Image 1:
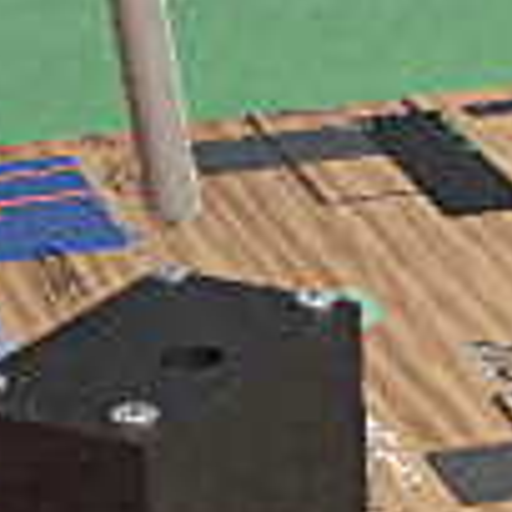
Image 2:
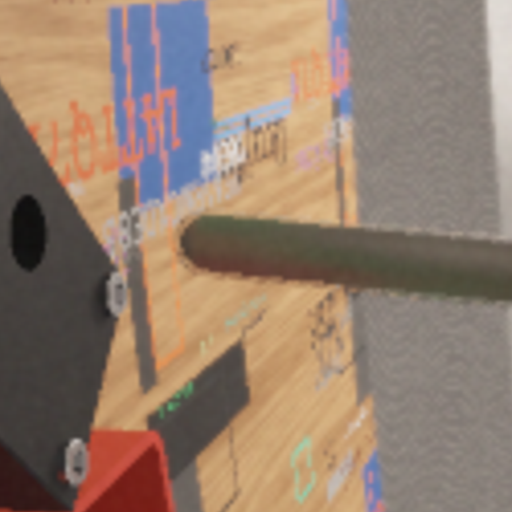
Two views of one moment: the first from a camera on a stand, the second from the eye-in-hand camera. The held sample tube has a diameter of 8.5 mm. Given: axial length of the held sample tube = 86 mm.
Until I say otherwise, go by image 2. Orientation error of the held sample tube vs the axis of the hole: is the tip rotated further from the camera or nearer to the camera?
nearer
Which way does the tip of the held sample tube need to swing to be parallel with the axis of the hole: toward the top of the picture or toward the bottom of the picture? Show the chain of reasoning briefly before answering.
Tip at (176, 239)
30 mm back along its center line: (409, 262)
If it were straight, that would be at (406, 234)
The difference has a component of 27.9 px toward the bottom of the picture
At about 8.25 px/mm, that's 27.9 / 8.25 = 3.4 mm
Its back end leans asin(3.4 / 30) = 7° that way, so its tip points toward the top of the picture
So: down
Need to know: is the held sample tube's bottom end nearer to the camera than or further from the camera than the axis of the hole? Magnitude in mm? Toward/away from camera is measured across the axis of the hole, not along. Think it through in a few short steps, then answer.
Image 2: tip at (176, 239), hole at (28, 233)
Image 1: tip at (175, 227), hole at (190, 357)
Let g be the gap along the axis, d the offset away from image 2's camera, and s the offset downward in image 2
s ≈ 1.2 mm
In image 2 it looks 18.8 mm out along the axis: 0.87 g + 0.49 d = 18.8
In image 1 it looks 19.5 mm out along the axis: 0.93 g - 0.37 d - 0.01 s = 19.5
Solving: g = 21.2 mm, d = 0.7 mm
So: further, 0.7 mm
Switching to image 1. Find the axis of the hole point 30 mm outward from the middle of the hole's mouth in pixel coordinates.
(181, 170)
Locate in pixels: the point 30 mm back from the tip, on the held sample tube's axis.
(143, 42)
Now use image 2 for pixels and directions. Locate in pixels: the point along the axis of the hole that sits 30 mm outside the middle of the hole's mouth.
(238, 228)
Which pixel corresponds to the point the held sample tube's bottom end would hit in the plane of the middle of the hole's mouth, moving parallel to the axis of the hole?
(30, 242)
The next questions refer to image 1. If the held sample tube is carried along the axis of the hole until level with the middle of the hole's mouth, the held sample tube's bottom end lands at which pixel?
(182, 359)
